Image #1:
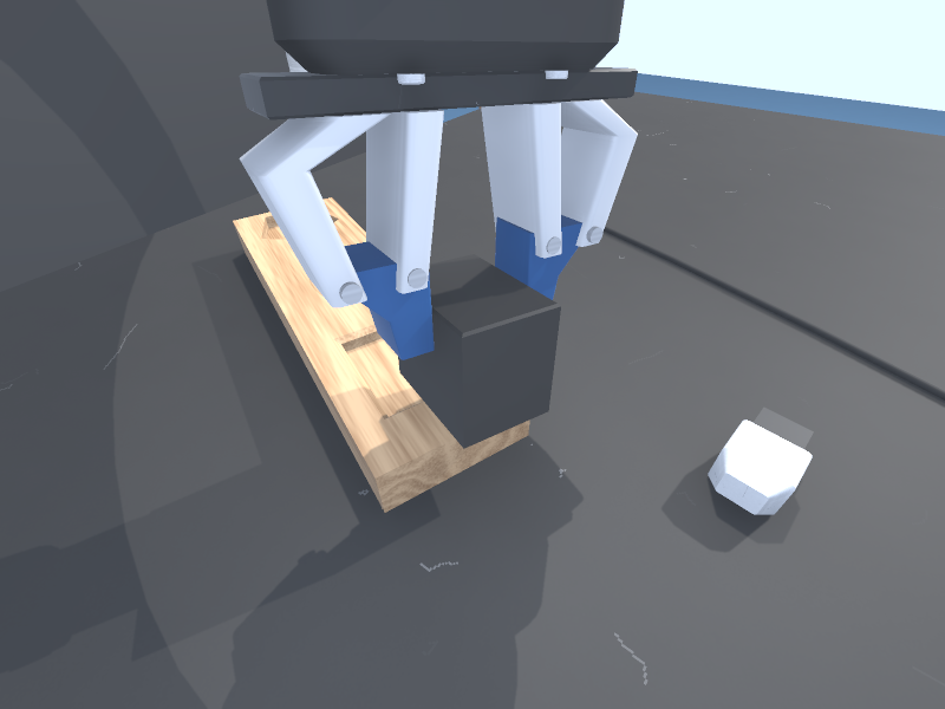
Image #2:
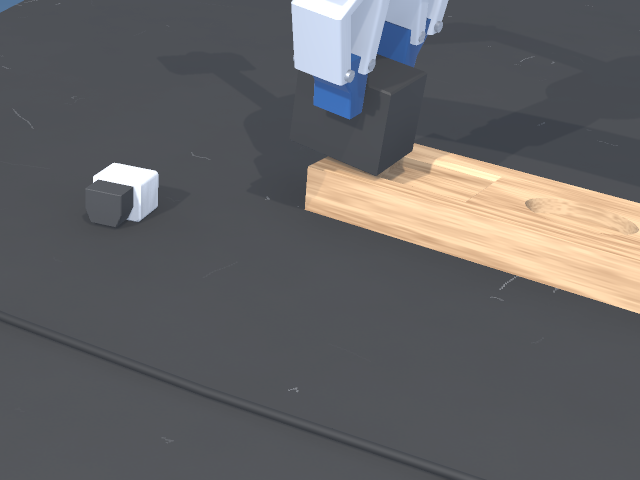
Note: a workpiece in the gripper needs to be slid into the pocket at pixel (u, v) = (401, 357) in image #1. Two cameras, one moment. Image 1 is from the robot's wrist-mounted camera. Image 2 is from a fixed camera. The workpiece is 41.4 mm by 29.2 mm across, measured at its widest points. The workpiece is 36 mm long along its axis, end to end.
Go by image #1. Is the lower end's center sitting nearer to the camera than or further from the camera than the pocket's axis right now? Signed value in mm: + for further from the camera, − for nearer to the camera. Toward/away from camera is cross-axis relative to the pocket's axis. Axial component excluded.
-26
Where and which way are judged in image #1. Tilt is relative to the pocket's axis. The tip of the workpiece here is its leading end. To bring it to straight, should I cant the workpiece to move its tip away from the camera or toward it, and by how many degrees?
Tip away from the camera, 8°
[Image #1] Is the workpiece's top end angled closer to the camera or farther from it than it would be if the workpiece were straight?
It's angled farther from the camera.
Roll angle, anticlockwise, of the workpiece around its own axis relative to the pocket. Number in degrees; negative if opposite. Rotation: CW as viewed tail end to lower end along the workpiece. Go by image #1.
0
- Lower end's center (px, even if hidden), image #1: (470, 392)
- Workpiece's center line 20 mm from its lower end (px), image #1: (469, 338)
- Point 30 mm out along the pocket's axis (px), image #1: (390, 286)
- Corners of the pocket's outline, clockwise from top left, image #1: (339, 340), (413, 313), (469, 376), (387, 412)
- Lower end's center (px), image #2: (351, 146)
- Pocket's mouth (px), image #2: (431, 174)
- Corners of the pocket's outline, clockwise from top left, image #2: (365, 171), (401, 151), (495, 176), (463, 199)
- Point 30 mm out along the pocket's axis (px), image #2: (439, 102)
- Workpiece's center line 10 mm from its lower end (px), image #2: (354, 124)
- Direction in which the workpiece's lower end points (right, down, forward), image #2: [-0.13, 0.84, 0.53]
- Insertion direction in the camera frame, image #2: [-0.07, 0.91, 0.41]
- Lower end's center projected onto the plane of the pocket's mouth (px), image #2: (349, 159)
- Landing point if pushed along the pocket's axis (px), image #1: (470, 405)
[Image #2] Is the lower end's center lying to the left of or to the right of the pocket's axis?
Left
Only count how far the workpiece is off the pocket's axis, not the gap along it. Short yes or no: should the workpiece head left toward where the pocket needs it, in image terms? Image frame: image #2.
No
